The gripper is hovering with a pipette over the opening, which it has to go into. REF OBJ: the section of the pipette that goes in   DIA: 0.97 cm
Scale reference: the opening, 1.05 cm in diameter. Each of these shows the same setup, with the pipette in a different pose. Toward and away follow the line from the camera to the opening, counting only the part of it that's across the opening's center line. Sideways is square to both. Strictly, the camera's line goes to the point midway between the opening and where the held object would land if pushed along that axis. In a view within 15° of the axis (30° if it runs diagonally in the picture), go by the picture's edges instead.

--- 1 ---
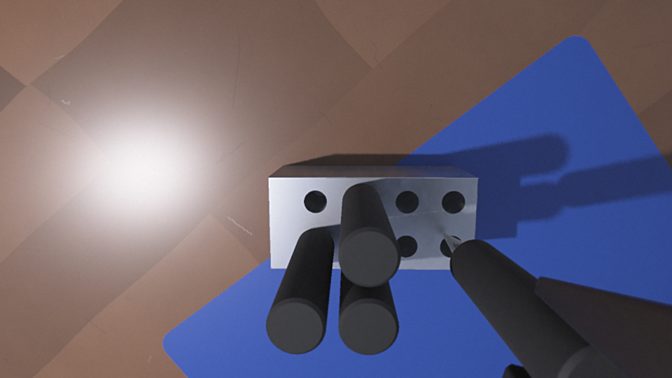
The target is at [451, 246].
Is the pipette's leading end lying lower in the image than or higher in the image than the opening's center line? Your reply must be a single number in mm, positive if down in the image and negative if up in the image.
-6
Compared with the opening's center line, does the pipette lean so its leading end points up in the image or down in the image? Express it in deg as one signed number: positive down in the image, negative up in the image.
3
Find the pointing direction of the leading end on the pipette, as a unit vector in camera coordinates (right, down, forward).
[0.01, -0.11, 0.99]

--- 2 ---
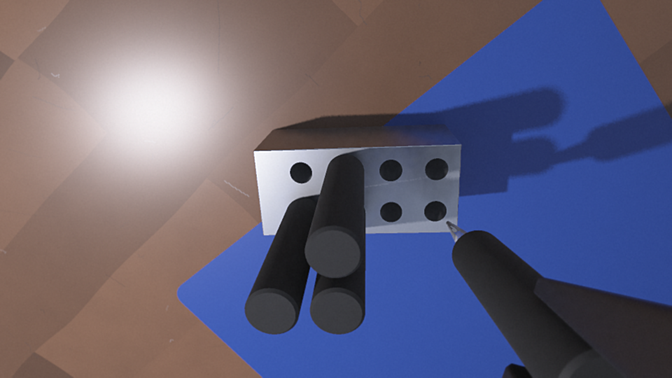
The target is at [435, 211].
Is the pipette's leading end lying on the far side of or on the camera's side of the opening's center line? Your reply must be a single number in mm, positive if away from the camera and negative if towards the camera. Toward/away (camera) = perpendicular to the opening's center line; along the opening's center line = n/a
2
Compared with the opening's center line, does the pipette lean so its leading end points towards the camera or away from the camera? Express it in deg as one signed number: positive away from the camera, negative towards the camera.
9
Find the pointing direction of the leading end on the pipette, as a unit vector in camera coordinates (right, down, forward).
[0.02, -0.16, 0.99]

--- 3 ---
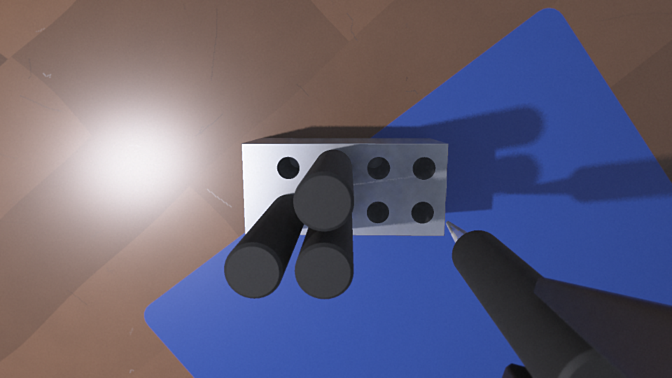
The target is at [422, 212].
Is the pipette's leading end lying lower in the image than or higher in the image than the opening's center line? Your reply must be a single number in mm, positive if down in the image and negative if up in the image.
3
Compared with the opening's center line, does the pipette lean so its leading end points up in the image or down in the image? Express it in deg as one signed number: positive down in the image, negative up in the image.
0
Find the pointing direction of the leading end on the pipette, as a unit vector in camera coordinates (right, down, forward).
[0.02, -0.16, 0.99]

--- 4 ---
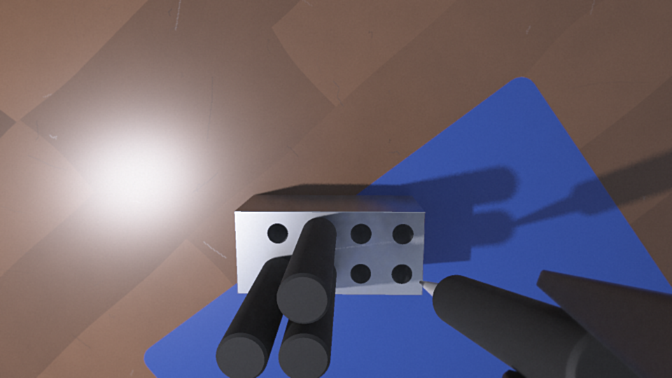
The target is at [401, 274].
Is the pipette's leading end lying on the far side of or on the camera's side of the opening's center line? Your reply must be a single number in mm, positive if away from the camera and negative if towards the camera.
-2
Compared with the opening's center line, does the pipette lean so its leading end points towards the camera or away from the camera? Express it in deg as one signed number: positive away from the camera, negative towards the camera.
11
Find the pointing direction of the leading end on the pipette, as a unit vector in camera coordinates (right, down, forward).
[-0.09, 0.08, 0.99]

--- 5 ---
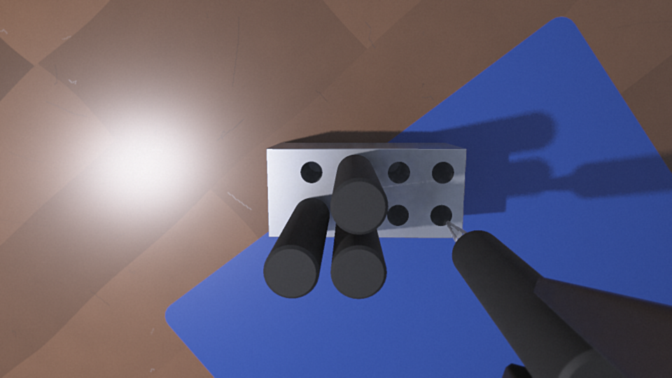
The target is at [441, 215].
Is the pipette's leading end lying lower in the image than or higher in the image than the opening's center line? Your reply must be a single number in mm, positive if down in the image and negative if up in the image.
0
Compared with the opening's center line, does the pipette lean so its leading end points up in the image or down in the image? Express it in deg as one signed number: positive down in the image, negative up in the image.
0
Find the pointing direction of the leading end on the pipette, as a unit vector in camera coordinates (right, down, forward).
[0.02, -0.16, 0.99]

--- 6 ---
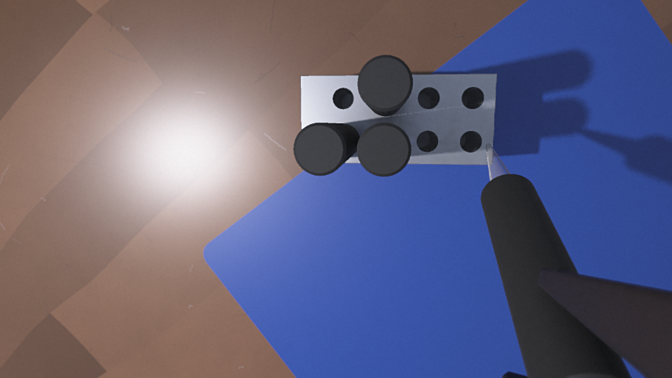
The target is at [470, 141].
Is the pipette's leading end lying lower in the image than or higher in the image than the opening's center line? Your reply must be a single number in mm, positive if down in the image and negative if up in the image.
0
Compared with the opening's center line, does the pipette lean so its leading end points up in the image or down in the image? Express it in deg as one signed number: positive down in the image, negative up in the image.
-20
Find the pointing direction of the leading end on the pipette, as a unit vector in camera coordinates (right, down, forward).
[0.15, -0.47, 0.87]

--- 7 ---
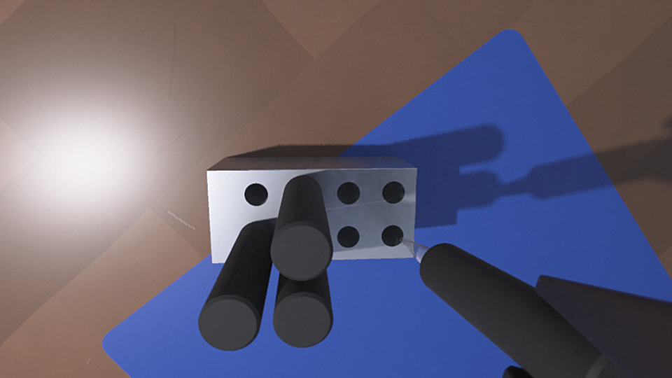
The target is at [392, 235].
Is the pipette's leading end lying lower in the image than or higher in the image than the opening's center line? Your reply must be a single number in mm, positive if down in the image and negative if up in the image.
-1
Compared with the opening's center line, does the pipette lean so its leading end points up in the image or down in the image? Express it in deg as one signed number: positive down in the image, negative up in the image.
5
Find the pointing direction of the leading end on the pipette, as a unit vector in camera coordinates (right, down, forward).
[-0.19, -0.10, 0.98]
